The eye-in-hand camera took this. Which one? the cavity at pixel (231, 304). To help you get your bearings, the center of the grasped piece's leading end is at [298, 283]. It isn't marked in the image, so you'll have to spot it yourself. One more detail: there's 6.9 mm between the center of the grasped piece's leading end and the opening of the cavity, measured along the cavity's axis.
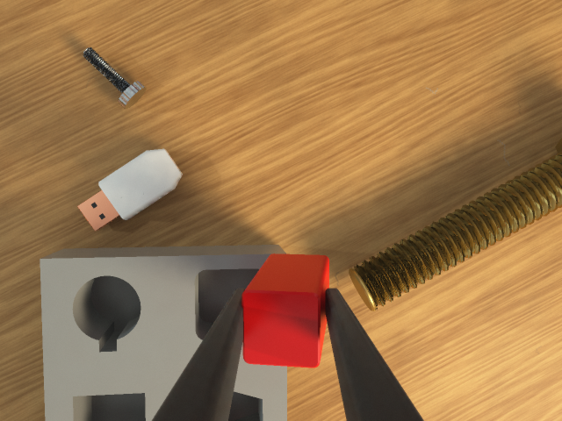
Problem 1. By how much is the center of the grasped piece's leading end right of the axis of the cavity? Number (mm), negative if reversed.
24
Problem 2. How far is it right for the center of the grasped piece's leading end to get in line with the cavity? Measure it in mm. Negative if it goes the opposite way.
-24
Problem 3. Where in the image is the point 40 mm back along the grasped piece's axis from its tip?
[282, 325]
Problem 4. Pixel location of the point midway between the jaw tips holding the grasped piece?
[286, 300]
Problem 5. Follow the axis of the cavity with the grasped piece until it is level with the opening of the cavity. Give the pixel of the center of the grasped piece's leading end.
[296, 279]
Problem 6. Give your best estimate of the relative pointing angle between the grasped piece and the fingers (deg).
8°
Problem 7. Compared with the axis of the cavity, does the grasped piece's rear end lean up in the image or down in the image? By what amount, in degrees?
down, 6°
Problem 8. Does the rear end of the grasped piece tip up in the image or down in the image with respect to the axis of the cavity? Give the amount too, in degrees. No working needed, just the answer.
down, 6°
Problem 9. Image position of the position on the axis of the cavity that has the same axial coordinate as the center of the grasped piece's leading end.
[231, 309]
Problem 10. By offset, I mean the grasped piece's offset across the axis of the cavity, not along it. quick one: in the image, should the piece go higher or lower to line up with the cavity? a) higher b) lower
b
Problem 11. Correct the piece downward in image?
Yes
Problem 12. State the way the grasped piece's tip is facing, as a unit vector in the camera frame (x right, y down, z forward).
[0.16, -0.15, 0.98]
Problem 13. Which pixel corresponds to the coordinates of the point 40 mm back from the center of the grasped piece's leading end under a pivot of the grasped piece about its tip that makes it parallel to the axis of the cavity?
[319, 312]
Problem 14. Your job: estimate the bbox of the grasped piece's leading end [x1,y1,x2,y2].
[270, 254, 327, 312]
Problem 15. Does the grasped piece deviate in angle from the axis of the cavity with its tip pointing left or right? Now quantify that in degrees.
right, 15°
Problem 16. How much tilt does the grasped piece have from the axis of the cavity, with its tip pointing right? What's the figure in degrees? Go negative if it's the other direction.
15
